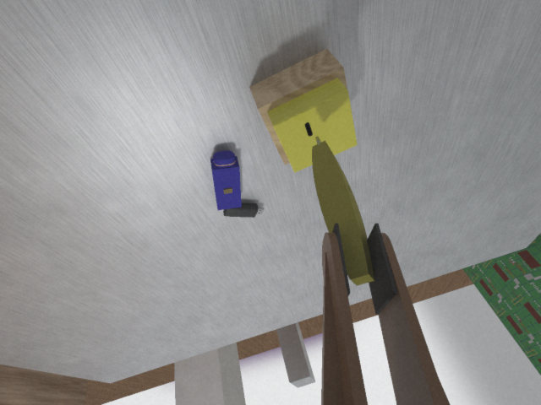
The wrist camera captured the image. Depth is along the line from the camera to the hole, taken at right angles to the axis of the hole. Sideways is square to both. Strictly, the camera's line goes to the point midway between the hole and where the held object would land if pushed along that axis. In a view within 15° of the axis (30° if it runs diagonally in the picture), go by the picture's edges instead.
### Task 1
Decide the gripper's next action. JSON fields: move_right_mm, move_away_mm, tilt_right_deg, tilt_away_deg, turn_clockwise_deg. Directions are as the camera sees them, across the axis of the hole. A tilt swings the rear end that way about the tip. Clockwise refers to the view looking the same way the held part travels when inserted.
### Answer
{"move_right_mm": -2.0, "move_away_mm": -1.2, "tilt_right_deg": 8, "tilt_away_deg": 0, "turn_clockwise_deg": 10}
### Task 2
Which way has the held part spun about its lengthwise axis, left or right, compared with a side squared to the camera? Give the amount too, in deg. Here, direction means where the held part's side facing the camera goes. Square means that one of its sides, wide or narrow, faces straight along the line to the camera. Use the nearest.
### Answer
10 degrees left
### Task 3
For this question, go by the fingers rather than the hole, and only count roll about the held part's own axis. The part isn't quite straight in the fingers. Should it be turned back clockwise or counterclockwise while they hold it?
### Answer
It should be turned back clockwise, 30 degrees.
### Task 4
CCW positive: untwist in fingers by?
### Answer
-30°
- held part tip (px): (319, 141)
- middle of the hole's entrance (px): (308, 129)
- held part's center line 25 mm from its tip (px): (330, 175)
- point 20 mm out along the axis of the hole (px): (320, 151)
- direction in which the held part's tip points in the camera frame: [-0.11, -0.80, 0.59]
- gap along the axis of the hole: 11.7 mm
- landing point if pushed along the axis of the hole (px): (312, 129)
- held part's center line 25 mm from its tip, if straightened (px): (336, 172)
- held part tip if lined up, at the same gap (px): (315, 142)
